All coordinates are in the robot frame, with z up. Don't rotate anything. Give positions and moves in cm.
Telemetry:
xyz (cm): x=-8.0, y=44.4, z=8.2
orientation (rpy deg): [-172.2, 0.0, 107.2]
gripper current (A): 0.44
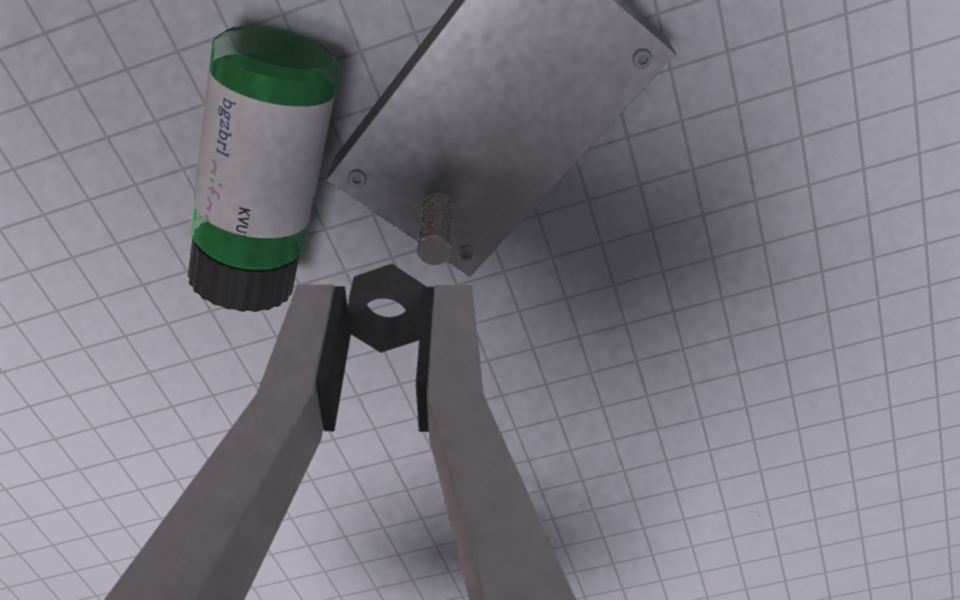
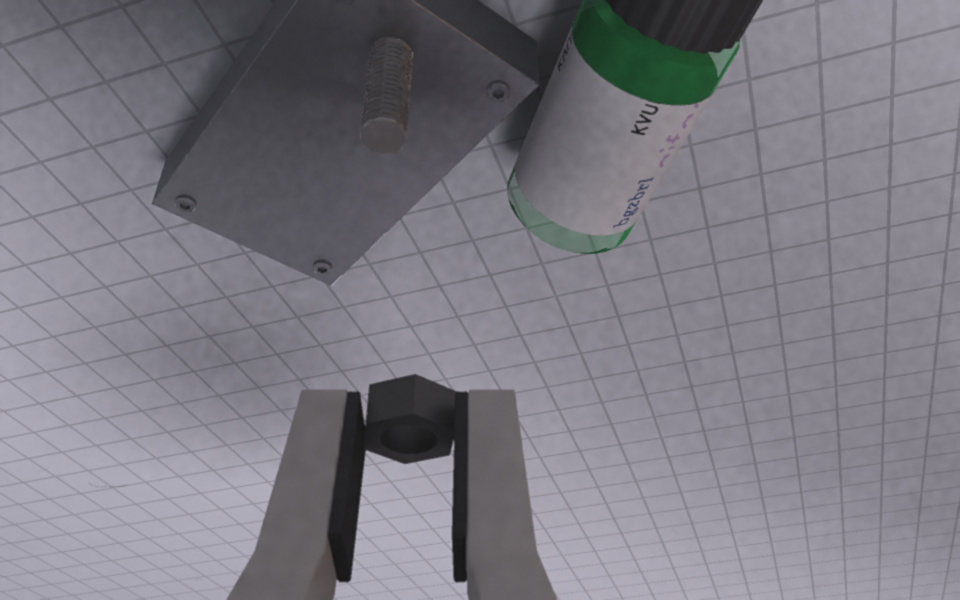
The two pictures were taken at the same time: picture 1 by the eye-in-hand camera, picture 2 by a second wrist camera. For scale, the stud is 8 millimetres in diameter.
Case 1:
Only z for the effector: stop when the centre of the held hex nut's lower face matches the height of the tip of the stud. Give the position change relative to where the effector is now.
x=0.0, y=0.0, z=-4.2
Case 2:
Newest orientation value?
[-172.2, 0.0, 107.2]
